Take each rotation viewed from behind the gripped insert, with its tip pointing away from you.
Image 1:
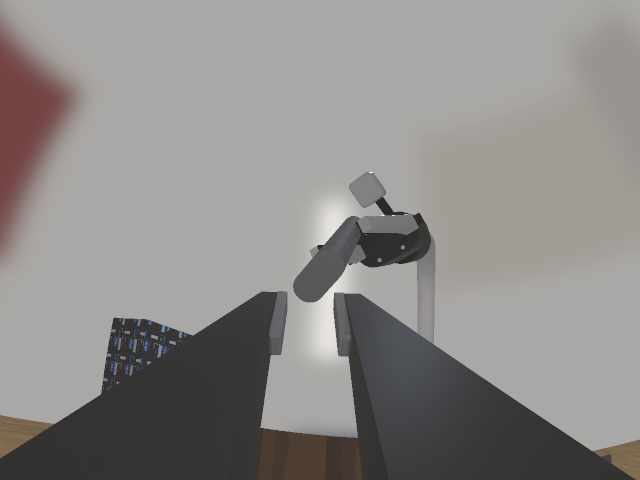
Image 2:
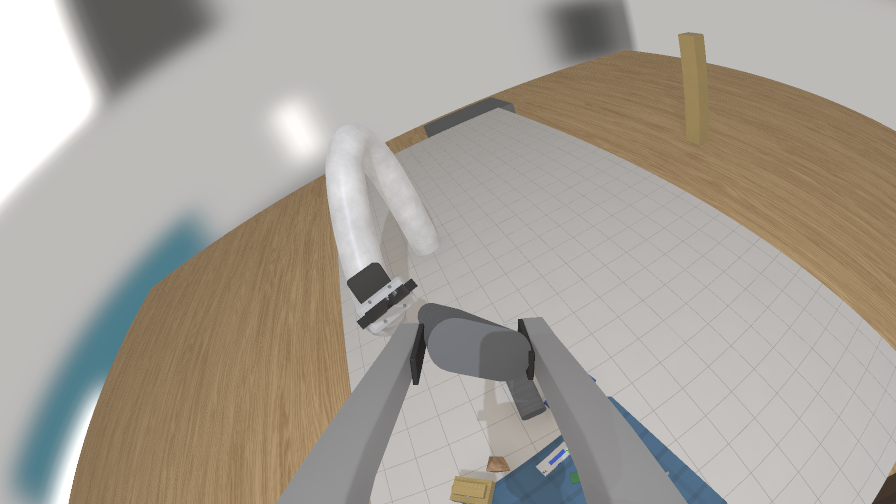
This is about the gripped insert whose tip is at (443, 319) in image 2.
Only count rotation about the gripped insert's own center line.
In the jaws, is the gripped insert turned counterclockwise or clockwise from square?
Clockwise
